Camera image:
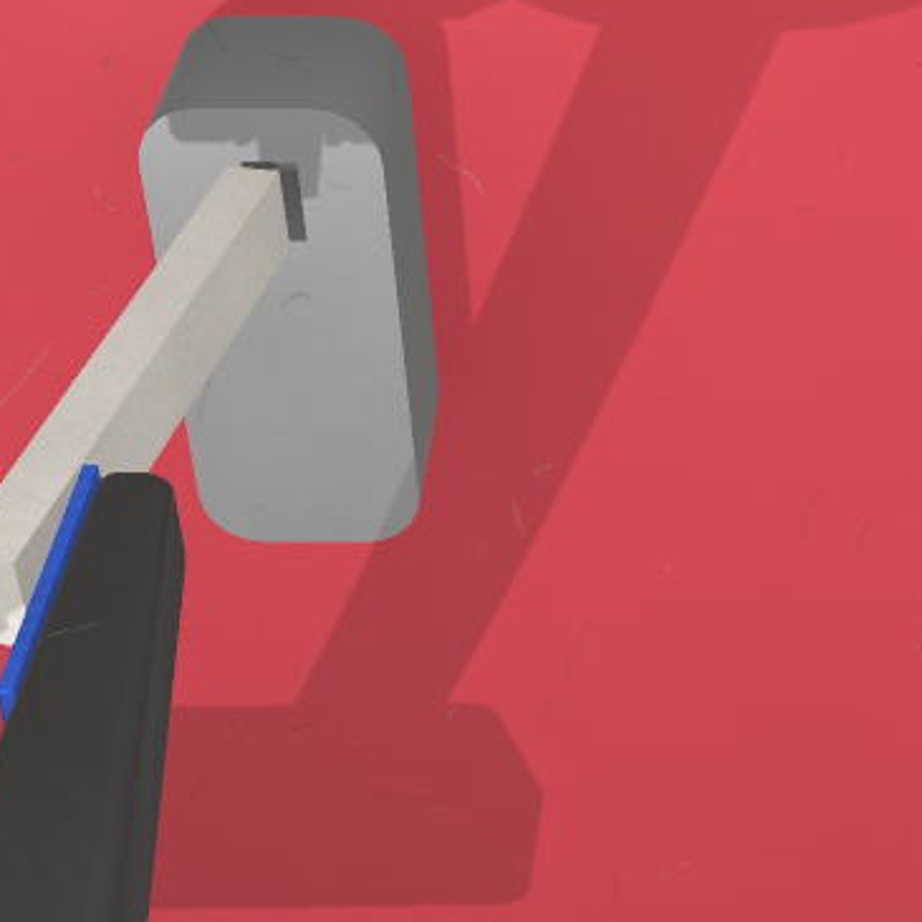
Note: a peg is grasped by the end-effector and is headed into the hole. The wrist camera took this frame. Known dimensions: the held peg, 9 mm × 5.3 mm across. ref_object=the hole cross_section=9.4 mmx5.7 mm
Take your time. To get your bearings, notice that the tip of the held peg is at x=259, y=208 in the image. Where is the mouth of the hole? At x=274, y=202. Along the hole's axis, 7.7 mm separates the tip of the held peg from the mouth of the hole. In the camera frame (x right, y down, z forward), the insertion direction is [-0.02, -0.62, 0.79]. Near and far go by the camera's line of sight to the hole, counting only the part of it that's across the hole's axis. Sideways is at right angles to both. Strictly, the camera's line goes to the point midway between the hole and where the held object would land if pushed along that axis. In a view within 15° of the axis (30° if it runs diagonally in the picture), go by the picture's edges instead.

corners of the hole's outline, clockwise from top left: x=241, y=162, x=296, y=162, x=307, y=241, x=253, y=241
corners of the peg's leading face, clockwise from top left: x=227, y=166, x=278, y=171, x=290, y=249, x=240, y=243
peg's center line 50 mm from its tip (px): x=55, y=509
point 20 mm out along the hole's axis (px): x=241, y=304
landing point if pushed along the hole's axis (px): x=271, y=170

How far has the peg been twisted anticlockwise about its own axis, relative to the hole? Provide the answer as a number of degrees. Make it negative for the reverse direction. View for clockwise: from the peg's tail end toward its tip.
0.0

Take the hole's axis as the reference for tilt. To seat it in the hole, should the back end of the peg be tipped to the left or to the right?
right

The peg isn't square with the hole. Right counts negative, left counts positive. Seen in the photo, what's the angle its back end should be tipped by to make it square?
-9.1°

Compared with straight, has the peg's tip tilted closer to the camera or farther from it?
Closer to the camera.

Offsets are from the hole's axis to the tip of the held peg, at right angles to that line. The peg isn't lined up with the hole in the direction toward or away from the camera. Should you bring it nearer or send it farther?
Farther

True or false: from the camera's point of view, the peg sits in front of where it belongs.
True

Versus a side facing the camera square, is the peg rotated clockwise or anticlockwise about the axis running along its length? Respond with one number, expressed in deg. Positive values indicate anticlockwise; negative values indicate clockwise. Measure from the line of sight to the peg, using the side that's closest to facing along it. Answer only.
35.1
